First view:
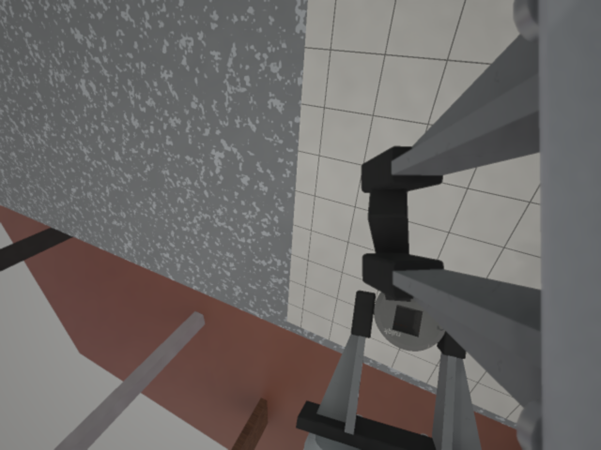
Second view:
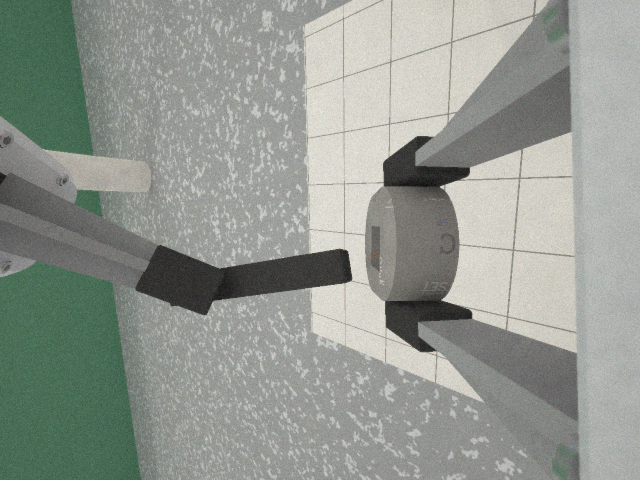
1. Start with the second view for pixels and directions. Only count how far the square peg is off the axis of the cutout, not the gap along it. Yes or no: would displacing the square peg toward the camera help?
Yes
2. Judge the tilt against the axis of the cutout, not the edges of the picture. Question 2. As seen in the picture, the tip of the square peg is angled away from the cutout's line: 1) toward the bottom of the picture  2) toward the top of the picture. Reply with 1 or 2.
2
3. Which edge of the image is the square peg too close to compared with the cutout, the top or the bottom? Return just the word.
bottom
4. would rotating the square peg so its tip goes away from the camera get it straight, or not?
yes
